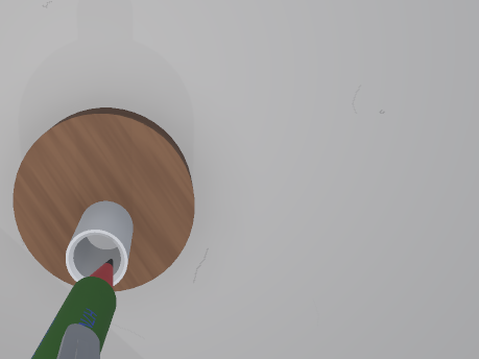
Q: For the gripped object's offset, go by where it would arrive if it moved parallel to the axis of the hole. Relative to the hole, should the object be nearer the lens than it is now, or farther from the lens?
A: Farther

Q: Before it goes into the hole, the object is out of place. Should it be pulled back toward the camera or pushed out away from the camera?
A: Pushed out

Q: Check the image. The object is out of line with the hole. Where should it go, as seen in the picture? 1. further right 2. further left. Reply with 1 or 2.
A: 2

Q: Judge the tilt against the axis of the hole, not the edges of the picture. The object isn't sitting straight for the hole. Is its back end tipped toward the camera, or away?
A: Toward

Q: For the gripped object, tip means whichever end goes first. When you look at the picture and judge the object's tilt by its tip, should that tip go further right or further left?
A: The tip should go further left.

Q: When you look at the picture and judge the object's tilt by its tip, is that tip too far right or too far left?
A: The tip is too far right.
